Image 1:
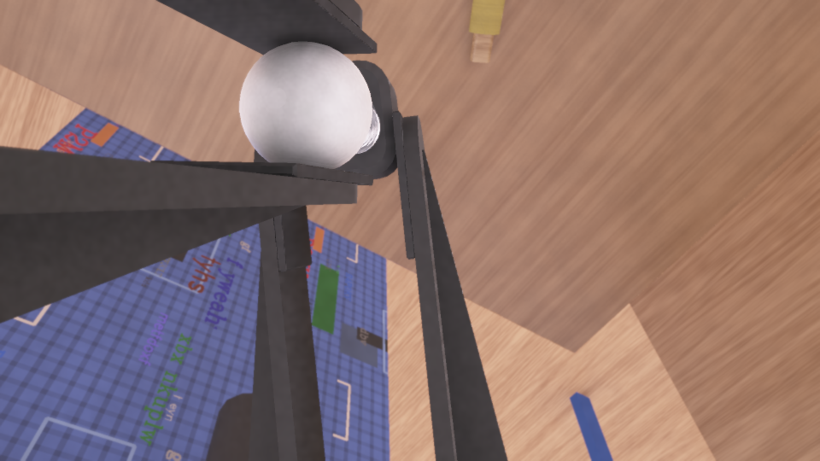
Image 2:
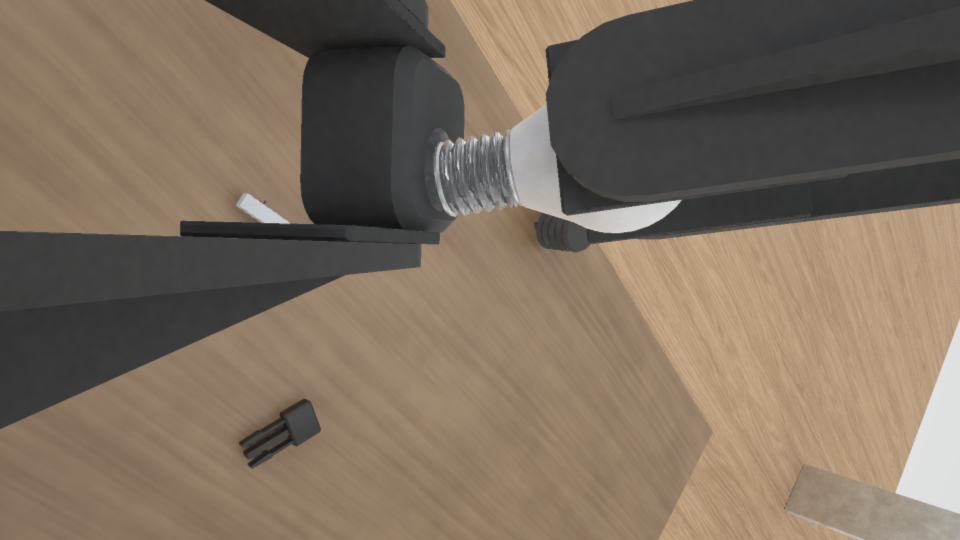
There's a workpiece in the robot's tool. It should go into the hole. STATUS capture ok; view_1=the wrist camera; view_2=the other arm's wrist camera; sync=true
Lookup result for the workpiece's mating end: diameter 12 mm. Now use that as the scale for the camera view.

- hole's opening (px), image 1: (348, 118)
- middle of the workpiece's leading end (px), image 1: (356, 128)
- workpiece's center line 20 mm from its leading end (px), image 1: (320, 114)
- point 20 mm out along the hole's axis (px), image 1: (328, 104)
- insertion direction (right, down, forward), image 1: [0.09, -0.06, 0.99]
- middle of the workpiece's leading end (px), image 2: (445, 179)
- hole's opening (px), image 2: (440, 169)
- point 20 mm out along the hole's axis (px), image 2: (563, 169)
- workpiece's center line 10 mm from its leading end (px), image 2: (507, 169)
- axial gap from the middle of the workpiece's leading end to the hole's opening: 0.19 cm
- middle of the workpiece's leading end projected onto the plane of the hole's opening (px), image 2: (433, 179)
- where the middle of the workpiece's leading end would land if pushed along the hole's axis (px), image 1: (357, 129)

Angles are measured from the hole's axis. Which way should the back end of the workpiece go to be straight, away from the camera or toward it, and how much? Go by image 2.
Toward the camera, 3 degrees.

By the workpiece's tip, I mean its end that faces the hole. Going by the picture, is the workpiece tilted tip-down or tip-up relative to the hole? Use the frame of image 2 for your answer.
tip-down

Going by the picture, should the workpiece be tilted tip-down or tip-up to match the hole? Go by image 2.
tip-up

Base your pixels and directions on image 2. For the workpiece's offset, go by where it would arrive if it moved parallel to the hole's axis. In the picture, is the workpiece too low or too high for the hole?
It's too low in the picture.

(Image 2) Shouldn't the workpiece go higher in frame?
Yes

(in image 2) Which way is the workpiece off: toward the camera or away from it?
Toward the camera, 2.9 mm.

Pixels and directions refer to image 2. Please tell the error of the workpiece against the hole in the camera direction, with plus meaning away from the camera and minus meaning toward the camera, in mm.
-2.9 mm
